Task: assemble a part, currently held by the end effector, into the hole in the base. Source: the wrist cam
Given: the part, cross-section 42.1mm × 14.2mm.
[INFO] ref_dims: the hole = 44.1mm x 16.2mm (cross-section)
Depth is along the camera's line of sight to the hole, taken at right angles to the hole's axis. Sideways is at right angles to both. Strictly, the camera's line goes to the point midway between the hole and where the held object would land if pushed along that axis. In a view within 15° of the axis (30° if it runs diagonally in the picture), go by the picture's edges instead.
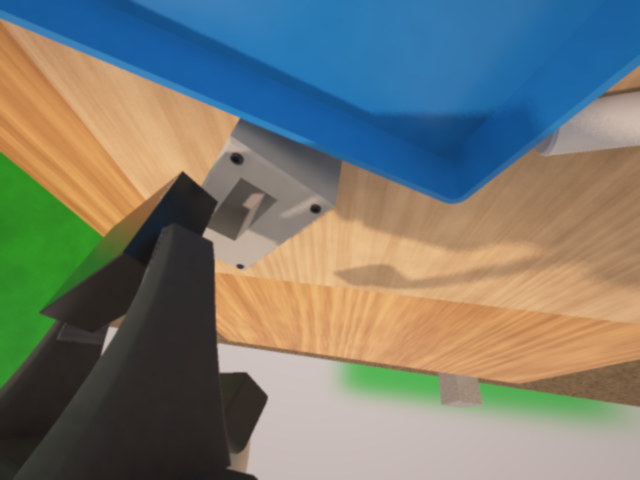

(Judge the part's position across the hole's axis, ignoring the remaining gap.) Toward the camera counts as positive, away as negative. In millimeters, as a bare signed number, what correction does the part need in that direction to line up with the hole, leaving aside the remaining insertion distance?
-4.1
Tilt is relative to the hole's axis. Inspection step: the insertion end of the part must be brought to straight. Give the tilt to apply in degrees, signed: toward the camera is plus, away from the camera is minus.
14.7°
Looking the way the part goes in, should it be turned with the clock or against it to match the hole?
Against it
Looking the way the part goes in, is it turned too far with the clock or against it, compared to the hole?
With it
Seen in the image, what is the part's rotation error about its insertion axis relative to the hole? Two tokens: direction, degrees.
clockwise 17.1
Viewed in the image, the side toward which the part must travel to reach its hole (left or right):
Right
